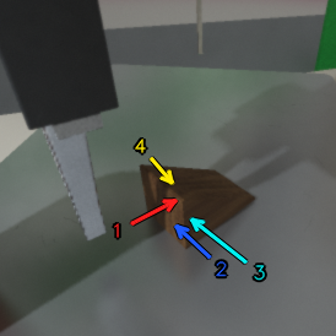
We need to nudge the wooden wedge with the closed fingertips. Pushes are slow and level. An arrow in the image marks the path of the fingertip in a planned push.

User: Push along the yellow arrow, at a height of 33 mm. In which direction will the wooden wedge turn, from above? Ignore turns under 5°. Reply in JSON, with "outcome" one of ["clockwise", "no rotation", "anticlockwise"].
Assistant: {"outcome": "anticlockwise"}
